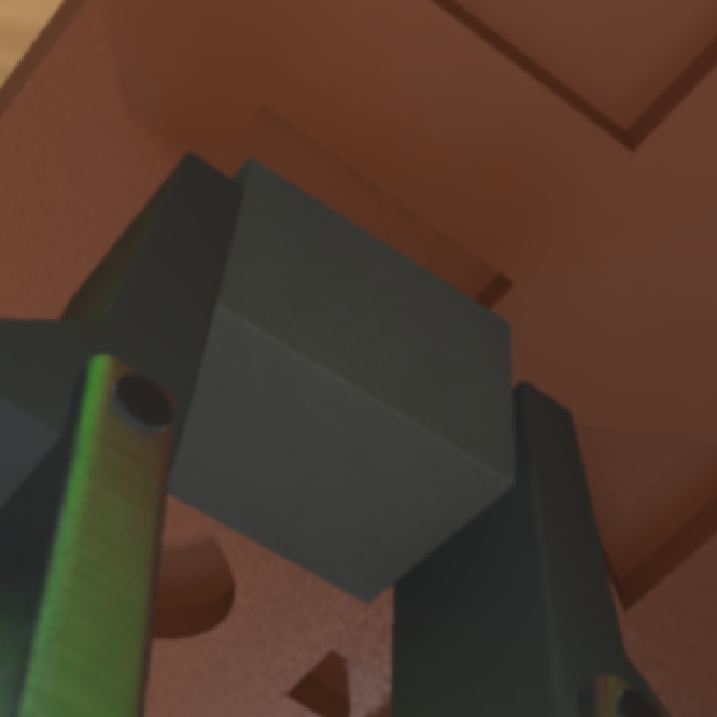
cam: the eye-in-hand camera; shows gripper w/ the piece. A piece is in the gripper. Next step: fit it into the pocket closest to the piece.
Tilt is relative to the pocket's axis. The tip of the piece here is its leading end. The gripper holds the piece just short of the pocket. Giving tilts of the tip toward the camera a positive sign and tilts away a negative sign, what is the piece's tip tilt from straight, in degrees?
+9°
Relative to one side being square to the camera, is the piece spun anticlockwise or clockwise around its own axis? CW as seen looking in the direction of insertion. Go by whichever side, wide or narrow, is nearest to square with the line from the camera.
clockwise
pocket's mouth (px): x=325, y=270
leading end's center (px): x=320, y=307
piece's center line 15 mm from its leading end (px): x=306, y=408
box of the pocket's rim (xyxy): [136, 104, 515, 421]
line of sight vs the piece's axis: 41 degrees
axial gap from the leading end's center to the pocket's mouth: 8 mm
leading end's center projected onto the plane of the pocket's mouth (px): x=324, y=266
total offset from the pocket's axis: 1 mm
